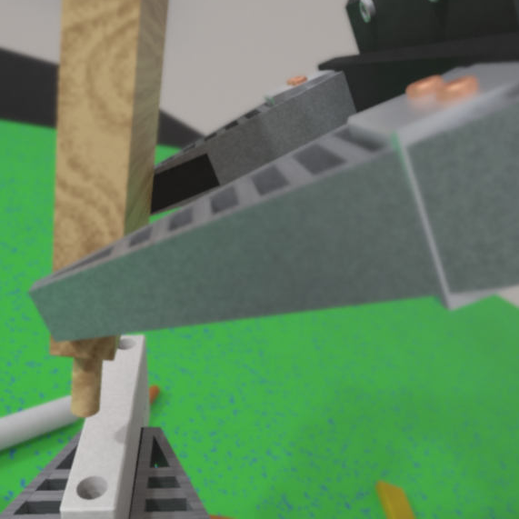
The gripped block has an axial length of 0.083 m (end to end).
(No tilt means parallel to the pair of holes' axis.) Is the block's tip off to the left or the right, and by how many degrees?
The left, 8°
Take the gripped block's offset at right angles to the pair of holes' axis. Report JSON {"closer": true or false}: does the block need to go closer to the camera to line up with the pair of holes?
{"closer": true}
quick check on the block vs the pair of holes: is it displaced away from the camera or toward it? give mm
away from the camera, 4.6 mm
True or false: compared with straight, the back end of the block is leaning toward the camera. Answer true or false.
false
